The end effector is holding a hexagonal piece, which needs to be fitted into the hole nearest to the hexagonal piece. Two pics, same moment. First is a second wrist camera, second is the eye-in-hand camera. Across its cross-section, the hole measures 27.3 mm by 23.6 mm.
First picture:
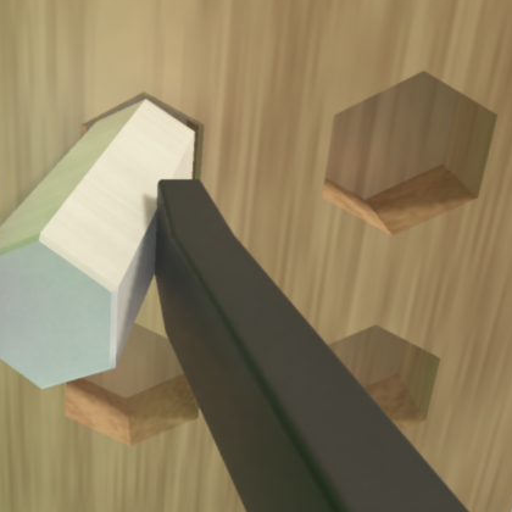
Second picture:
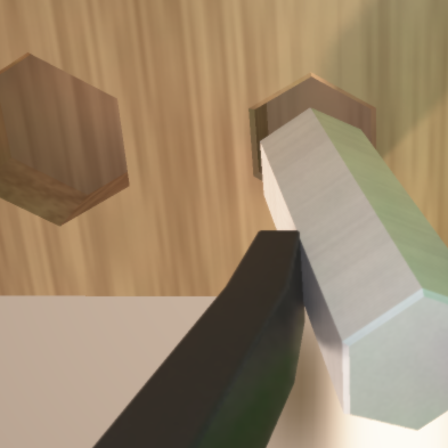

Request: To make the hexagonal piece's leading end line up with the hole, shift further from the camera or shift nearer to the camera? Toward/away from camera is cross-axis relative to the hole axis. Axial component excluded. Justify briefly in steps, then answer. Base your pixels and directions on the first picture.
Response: The first picture: leading end at (144, 152), hole at (141, 157)
The second picture: leading end at (311, 160), hole at (313, 142)
Let g be the gap along the axis, d the offset away from the first picture's camera, and s the offset to the right in the first picture
s ≈ 0.7 mm
In the first picture it looks -0.8 mm out along the axis: 0.43 g + 0.9 d = -0.8
In the second picture it looks 3.6 mm out along the axis: 0.35 g - 0.83 d + 0.43 s = 3.6
Solving: g = 3.4 mm, d = -2.5 mm
Final answer: further
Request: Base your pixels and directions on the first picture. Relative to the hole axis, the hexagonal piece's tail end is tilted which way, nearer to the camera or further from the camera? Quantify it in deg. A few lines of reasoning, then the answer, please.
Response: Leading end at (144, 152)
50 mm back along its center line: (71, 265)
If it were straight, that would be at (174, 296)
The difference has a component of 38.7 px nearer to the camera
At about 5.8 px/mm, that's 38.7 / 5.8 = 6.7 mm
Its tail end leans asin(6.7 / 50) = 8° that way, so its leading end points further from the camera
Final answer: nearer, 8°
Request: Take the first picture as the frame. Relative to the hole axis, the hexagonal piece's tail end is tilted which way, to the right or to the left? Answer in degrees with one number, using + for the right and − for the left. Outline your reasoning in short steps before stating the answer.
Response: Leading end at (144, 152)
50 mm back along its center line: (71, 265)
If it were straight, that would be at (174, 296)
The difference has a component of 94.3 px to the left
At about 6.85 px/mm, that's 94.3 / 6.85 = 13.8 mm
Its tail end leans asin(13.8 / 50) = 16° that way, so its leading end points to the right
Final answer: -16
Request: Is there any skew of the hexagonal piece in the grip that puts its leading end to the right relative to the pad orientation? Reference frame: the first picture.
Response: yes
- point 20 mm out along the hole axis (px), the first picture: (150, 202)
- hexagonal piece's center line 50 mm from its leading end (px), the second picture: (387, 303)
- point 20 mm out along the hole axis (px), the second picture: (304, 180)
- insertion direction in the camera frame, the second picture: [0.03, -0.39, 0.92]
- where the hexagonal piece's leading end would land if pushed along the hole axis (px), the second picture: (313, 154)
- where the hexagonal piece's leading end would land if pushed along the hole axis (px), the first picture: (142, 145)
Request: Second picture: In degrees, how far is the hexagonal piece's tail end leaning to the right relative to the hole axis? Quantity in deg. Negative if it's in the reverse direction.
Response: +18
